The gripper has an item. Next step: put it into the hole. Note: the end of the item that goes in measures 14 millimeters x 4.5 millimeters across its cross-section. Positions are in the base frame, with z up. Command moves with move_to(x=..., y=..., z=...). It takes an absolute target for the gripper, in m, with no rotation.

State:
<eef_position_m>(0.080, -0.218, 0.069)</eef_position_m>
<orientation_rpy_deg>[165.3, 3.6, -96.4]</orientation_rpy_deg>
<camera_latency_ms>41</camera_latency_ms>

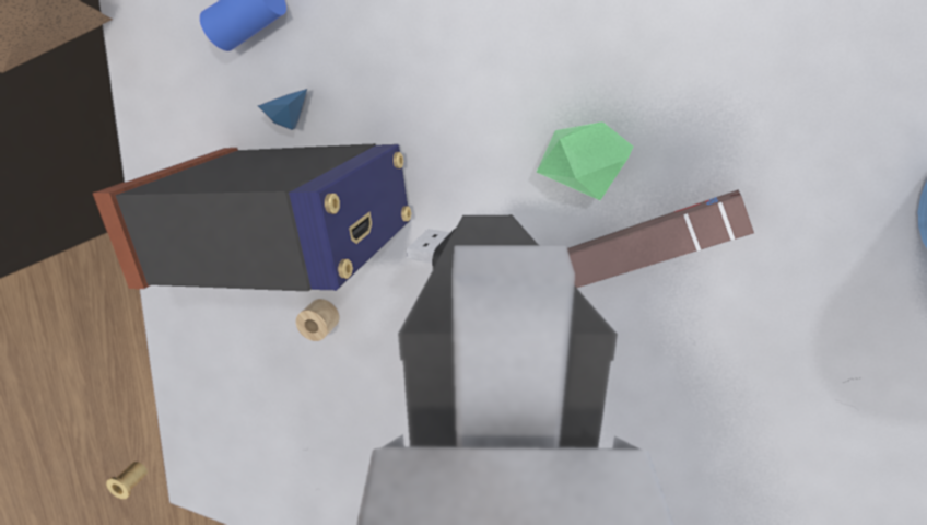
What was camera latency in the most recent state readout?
41 ms
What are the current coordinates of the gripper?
(0.080, -0.218, 0.069)
